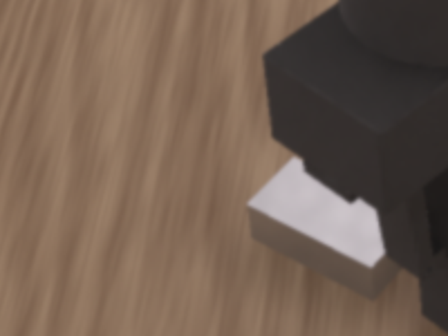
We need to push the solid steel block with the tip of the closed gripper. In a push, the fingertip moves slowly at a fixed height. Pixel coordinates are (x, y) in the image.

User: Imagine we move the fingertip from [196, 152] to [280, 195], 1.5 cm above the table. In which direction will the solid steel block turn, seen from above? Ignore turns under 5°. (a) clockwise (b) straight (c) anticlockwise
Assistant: b
